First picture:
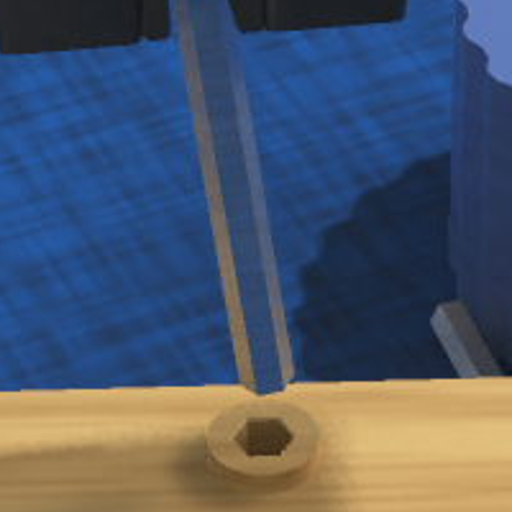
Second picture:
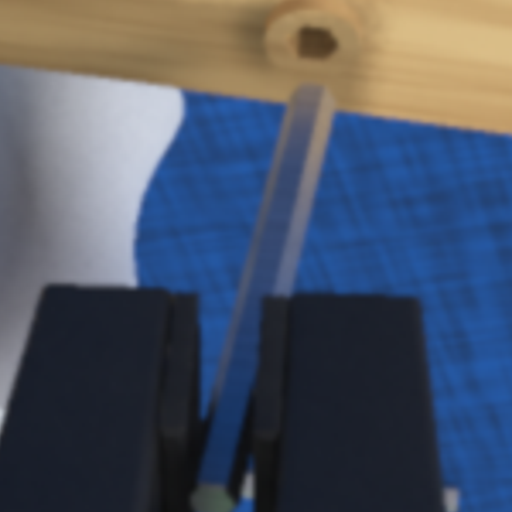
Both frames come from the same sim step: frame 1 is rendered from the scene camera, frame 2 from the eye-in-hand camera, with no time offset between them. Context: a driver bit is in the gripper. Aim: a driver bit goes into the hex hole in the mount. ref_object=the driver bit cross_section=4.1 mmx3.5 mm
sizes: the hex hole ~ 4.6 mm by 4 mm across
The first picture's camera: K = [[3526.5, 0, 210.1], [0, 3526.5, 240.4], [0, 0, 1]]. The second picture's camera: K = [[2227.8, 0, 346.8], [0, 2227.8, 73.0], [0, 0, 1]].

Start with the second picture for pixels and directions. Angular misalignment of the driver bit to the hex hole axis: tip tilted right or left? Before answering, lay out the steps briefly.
Tip at (313, 97)
30 mm back along its center line: (249, 353)
If it were straight, that would be at (291, 382)
The difference has a component of 44.6 px left
At about 13.16 px/mm, that's 44.6 / 13.16 = 3.4 mm
Its tail end leans asin(3.4 / 30) = 7° that way, so its tip points right
=> Right
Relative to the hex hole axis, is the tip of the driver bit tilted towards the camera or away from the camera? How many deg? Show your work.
If it were straight, the driver bit would be seen about 47° from end-on
It's seen about 42° from end-on
Its tail end leans 47 - 42 = 5° towards the camera, so its tip points away from the camera
=> 5° away
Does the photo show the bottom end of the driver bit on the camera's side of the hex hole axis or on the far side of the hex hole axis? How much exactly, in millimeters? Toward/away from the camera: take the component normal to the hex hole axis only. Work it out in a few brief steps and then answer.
The second picture: tip at (313, 97), hex hole at (312, 44)
The first picture: tip at (267, 382), hex hole at (263, 436)
Let g be the gap along the axis, d the offset away from the second picture's camera, and s the offset to the right in the second picture
s ≈ 0.4 mm
In the second picture it looks 4.6 mm out along the axis: 0.71 g + 0.7 d = 4.6
In the first picture it looks 4.0 mm out along the axis: 0.74 g - 0.66 d + 0.06 s = 4.0
Solving: g = 5.9 mm, d = 0.6 mm
=> 0.6 mm to the far side
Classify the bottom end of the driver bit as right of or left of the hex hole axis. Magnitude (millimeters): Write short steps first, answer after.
Tip at (313, 97), hex hole at (312, 44)
Gap along the axis ≈ 5.9 mm
Pushed straight in, it lands at (316, 49)
Its miss has a component of 4.4 px right
Scale that way ≈ 11.43 px/mm
Offset = 4.4 / 11.43 = 0.4 mm
=> 0.4 mm right
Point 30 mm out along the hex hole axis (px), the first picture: (255, 114)
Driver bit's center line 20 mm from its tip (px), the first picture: (228, 155)
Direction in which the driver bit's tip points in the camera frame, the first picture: [0.15, 0.82, 0.55]
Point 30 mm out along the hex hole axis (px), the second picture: (291, 316)
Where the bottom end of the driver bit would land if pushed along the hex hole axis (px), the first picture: (269, 441)
